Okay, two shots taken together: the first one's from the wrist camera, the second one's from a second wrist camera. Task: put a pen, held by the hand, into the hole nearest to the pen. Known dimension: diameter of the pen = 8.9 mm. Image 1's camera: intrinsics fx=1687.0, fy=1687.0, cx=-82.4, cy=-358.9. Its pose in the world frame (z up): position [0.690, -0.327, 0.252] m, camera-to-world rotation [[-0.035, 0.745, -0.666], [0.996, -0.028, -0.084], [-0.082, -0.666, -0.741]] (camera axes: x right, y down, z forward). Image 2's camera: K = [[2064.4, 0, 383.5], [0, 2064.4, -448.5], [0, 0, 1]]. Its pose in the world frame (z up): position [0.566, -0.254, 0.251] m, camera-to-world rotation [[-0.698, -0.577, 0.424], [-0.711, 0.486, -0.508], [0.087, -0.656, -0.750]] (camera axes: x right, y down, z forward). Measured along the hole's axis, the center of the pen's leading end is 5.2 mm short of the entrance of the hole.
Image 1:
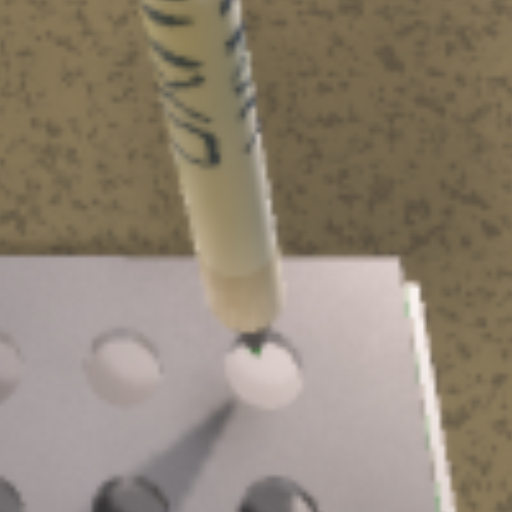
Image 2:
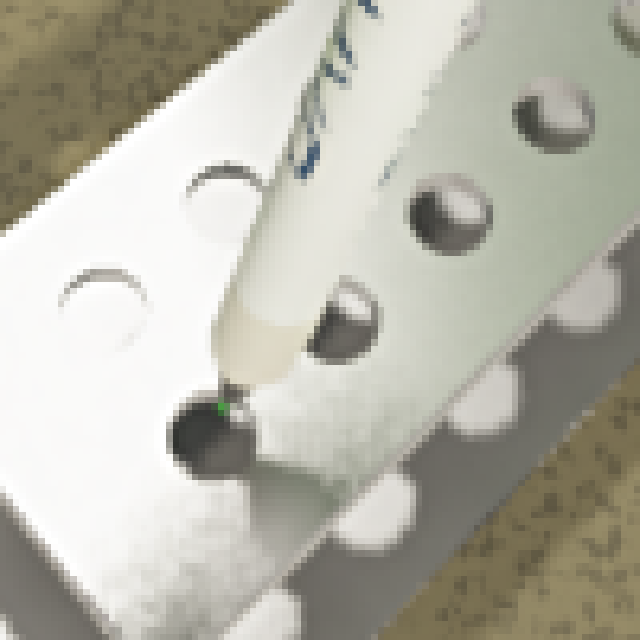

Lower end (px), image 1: (256, 353)
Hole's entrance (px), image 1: (264, 368)
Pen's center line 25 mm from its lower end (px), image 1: (238, 259)
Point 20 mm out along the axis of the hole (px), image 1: (276, 308)
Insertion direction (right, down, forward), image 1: [0.08, 0.67, 0.74]
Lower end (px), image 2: (223, 408)
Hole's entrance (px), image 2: (212, 434)
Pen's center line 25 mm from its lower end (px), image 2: (271, 303)
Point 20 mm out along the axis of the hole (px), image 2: (217, 363)
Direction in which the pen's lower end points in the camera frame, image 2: [-0.23, 0.68, 0.70]
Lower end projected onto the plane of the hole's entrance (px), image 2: (221, 426)
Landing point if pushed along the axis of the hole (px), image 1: (254, 367)

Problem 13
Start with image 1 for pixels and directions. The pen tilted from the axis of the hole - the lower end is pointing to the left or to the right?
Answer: Right

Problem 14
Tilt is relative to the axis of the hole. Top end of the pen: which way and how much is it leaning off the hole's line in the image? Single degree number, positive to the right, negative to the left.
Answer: -9°

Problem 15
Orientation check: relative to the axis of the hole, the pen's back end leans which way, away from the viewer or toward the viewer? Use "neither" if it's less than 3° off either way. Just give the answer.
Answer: neither

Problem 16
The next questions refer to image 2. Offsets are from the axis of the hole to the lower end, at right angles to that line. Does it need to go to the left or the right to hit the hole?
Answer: left

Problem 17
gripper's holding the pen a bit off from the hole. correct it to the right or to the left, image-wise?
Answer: to the left
